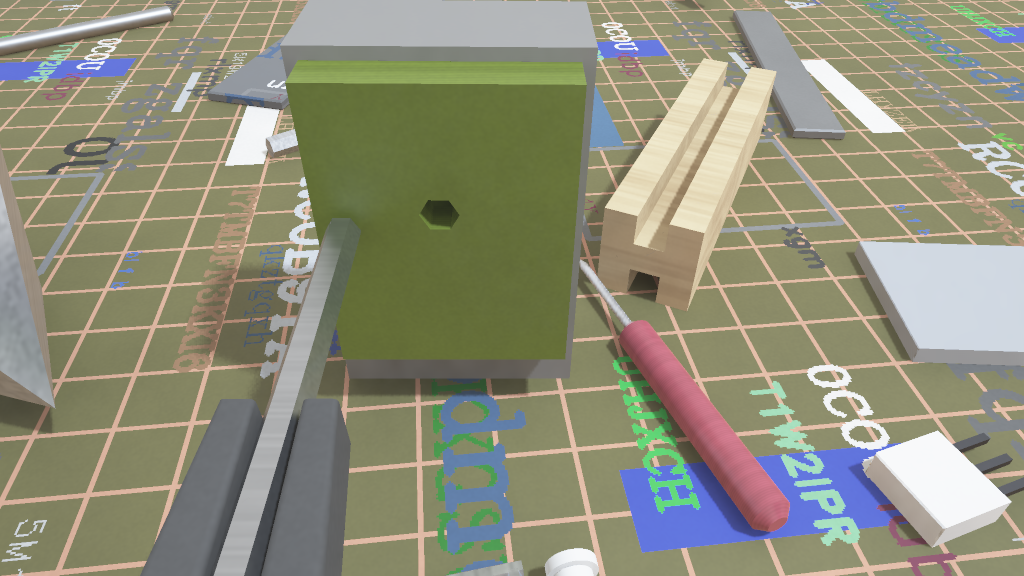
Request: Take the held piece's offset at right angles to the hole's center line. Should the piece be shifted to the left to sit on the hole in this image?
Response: No
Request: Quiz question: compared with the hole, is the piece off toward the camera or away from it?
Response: Away from it
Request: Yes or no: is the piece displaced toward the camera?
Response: No
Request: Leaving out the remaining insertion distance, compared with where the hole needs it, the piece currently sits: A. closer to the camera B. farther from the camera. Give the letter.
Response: B
